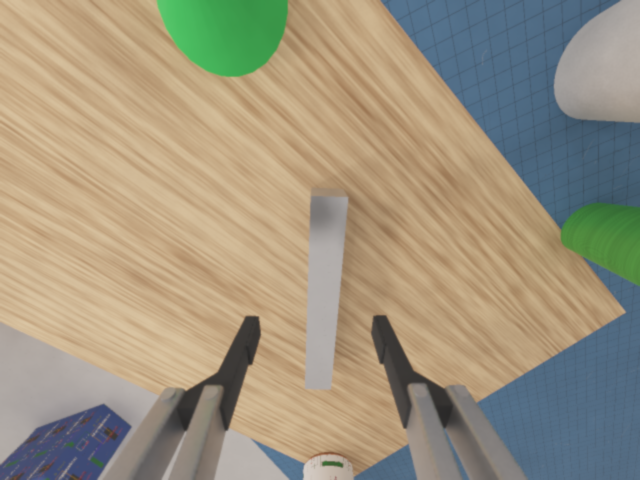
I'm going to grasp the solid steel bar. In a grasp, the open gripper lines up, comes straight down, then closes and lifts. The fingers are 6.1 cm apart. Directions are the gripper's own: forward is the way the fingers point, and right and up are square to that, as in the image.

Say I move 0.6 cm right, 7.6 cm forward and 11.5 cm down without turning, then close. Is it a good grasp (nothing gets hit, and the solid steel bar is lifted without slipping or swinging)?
No.
